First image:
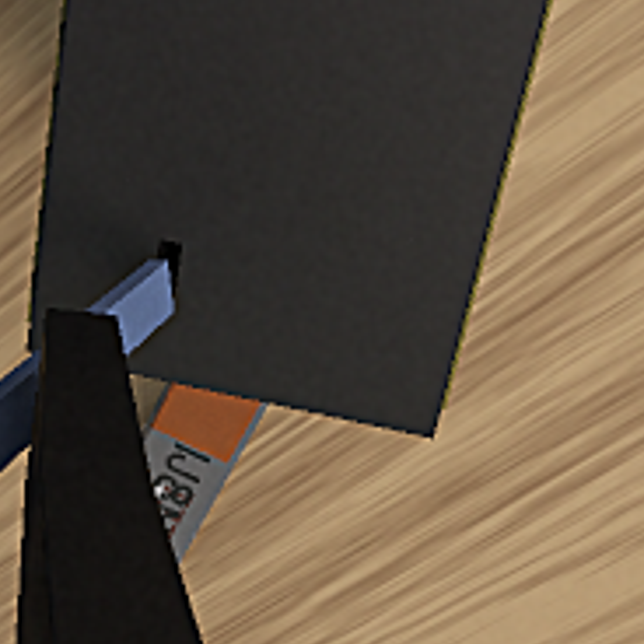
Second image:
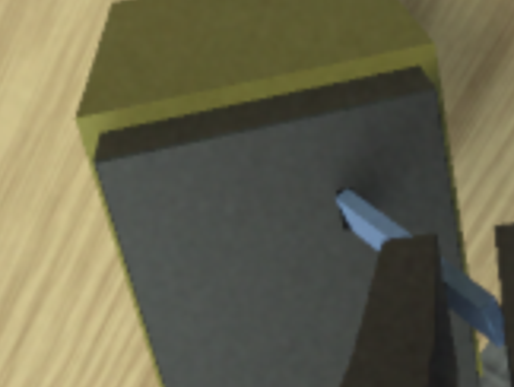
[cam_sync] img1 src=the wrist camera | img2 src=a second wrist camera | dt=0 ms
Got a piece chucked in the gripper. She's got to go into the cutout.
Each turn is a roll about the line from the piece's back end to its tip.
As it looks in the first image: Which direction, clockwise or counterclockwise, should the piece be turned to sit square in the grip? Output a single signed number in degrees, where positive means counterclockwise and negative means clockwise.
-16
